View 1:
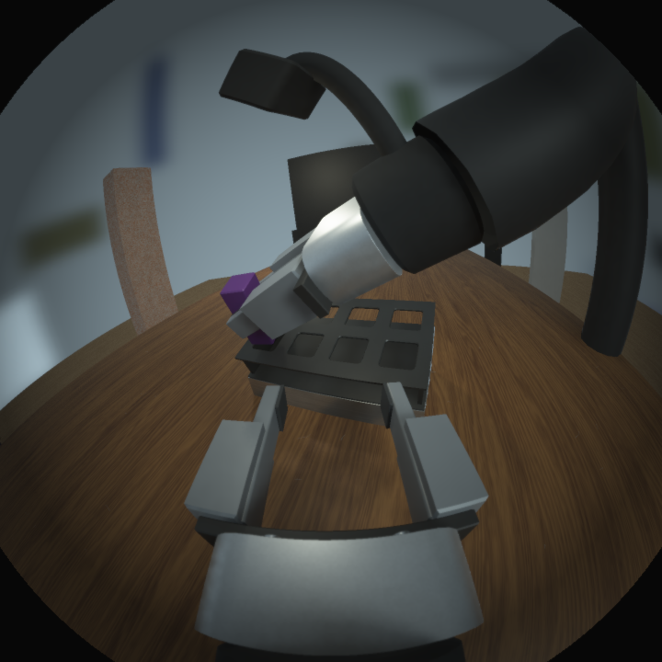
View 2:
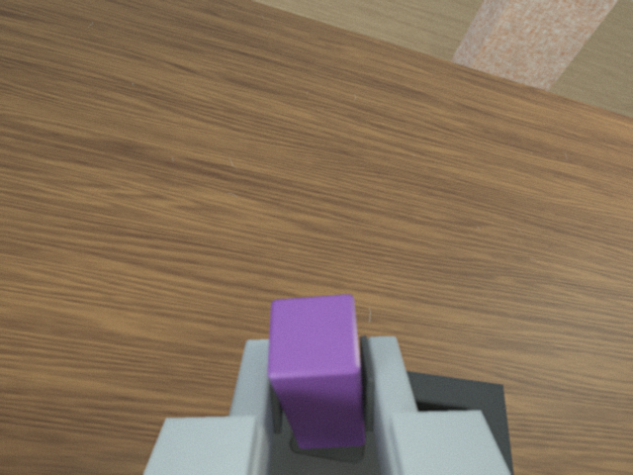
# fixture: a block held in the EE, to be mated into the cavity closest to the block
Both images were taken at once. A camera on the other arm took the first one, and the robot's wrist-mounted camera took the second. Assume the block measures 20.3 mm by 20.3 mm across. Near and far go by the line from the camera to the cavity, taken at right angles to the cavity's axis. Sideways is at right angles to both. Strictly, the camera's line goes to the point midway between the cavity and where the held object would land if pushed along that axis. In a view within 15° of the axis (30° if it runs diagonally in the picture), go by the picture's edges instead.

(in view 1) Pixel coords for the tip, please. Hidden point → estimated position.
(266, 334)
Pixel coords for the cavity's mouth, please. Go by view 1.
(268, 339)
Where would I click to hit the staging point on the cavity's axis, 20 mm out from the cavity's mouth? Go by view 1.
(258, 320)
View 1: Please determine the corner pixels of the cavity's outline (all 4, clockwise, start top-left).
(265, 329), (286, 331), (272, 351), (251, 347)
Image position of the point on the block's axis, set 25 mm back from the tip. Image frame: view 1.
(253, 312)
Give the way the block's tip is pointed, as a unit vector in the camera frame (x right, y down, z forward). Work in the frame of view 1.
[0.21, 0.67, 0.71]
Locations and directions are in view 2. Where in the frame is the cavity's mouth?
(330, 420)
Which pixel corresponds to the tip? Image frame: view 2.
(330, 414)
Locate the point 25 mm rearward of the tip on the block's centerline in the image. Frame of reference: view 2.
(323, 382)
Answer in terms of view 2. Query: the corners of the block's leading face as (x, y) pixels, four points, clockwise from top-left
(301, 387), (357, 384), (362, 443), (301, 446)
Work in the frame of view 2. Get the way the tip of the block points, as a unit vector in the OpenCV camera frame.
[0.10, 0.65, 0.75]
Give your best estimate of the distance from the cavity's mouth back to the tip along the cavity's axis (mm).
5.0
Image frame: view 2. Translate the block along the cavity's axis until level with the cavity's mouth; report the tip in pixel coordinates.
(330, 420)
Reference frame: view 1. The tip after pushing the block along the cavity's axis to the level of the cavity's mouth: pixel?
(268, 339)
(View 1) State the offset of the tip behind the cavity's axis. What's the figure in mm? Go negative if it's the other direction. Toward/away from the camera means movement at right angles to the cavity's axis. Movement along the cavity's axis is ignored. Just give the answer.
0.0
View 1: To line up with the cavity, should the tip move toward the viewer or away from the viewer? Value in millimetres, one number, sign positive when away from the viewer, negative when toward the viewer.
0.0
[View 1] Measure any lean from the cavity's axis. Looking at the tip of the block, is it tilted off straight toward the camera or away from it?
Away
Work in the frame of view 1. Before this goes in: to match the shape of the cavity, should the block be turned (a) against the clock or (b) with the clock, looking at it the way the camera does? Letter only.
b
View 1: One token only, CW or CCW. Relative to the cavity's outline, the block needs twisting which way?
CW
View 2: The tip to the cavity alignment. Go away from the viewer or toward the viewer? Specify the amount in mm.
0.0 mm
